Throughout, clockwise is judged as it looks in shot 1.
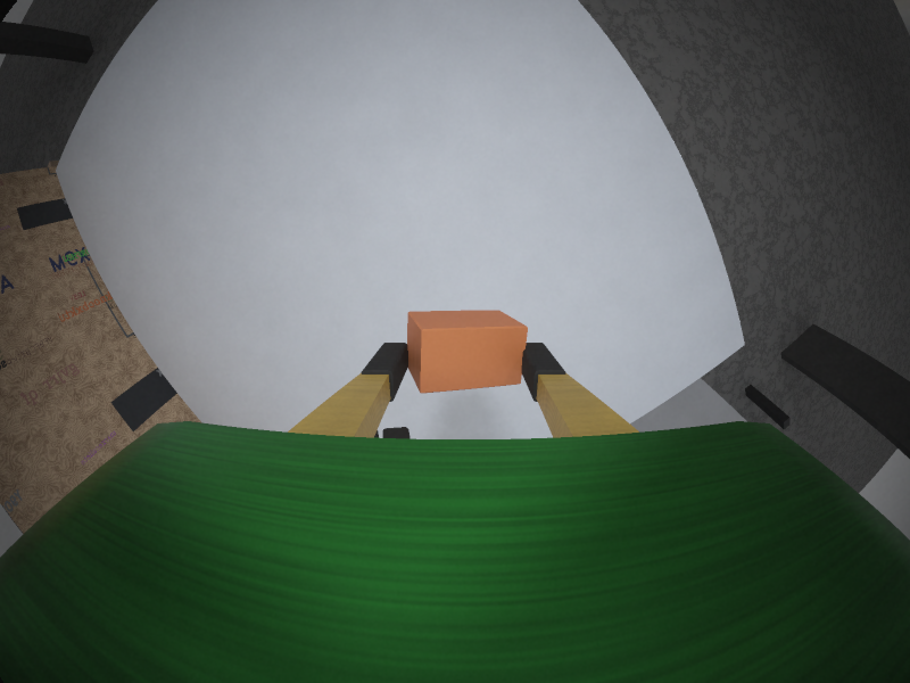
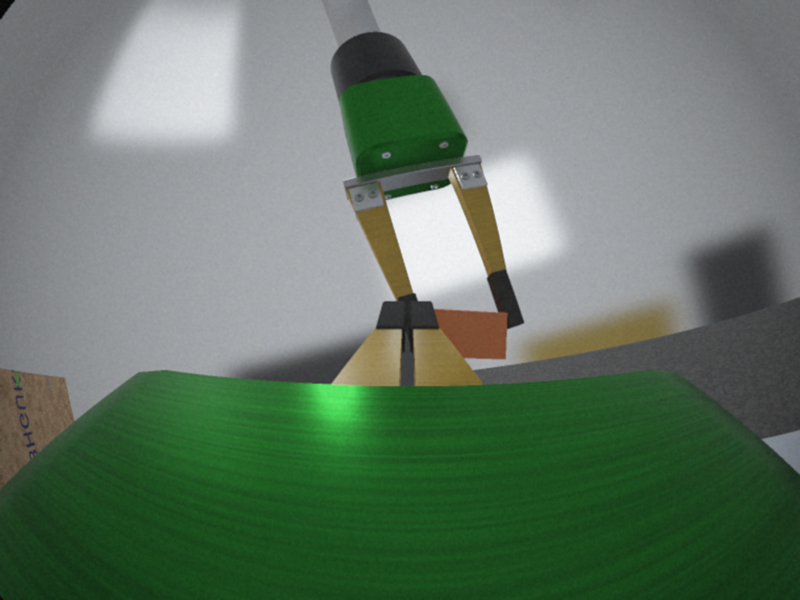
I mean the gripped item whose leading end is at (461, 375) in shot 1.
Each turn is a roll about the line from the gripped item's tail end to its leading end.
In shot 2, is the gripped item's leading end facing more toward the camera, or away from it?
Toward

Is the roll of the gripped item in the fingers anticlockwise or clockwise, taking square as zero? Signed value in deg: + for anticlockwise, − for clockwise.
19
